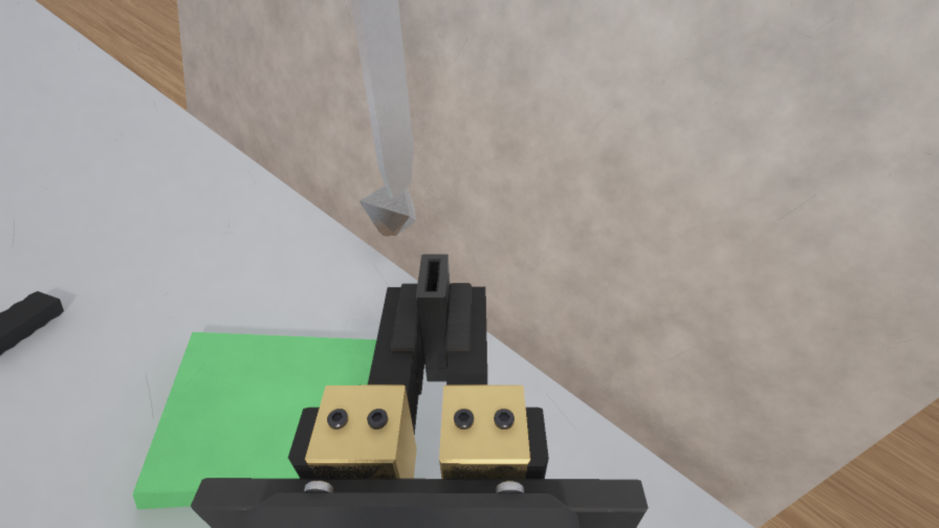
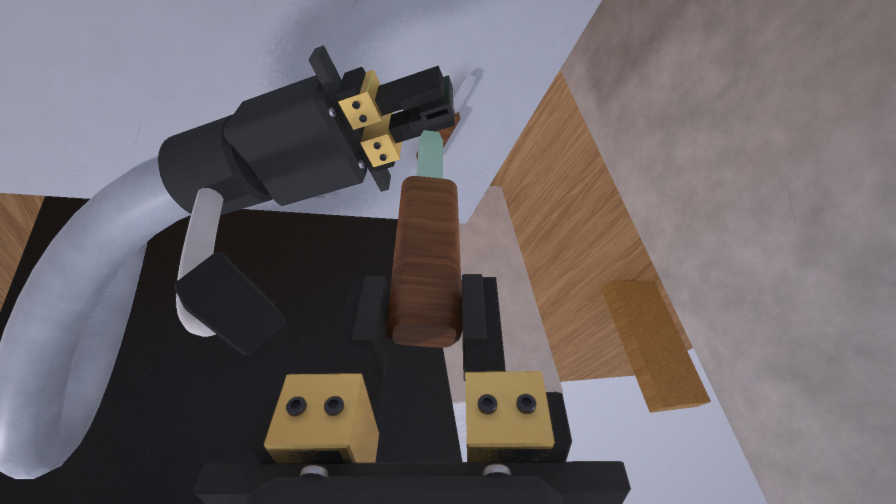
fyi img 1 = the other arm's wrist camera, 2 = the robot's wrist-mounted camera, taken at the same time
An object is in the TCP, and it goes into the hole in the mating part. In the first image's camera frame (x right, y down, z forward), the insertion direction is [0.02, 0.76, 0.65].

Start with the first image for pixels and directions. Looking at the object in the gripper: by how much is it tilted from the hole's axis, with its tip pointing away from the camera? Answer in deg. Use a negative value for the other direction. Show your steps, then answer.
If it were straight, the object would be seen about 59° from end-on
It's seen about 59° from end-on
Its back end leans 59 - 59 = 0°
So: 0
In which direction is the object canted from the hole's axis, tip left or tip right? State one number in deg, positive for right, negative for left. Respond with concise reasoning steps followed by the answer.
Tip at [401, 190]
30 mm back along its center line: [381, 44]
If it were straight, that would be at [381, 44]
The difference has a component of 0.3 px left
At about 5.71 px/mm, that's 0.3 / 5.71 = 0.1 mm
Its back end leans asin(0.1 / 30) = 0° that way
So: 0
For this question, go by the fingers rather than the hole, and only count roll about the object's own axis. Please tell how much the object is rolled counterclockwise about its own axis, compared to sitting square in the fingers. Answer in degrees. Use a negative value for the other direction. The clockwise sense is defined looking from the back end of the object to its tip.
-10
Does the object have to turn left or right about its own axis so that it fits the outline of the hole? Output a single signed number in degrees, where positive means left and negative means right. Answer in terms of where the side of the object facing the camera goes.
-26
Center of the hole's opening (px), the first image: [432, 274]
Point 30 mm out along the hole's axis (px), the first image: [423, 170]
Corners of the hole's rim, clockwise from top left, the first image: [429, 259], [439, 259], [436, 290], [426, 290]
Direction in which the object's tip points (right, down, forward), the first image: [0.02, 0.76, 0.66]
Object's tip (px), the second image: [431, 131]
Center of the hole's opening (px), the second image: [436, 114]
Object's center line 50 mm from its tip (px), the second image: [429, 197]
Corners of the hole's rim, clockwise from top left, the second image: [425, 116], [446, 109], [448, 113], [427, 120]
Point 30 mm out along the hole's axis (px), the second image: [436, 145]
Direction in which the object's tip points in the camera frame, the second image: [-0.01, -0.70, 0.71]
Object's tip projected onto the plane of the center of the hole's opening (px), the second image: [432, 106]
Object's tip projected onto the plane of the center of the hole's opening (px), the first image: [412, 276]
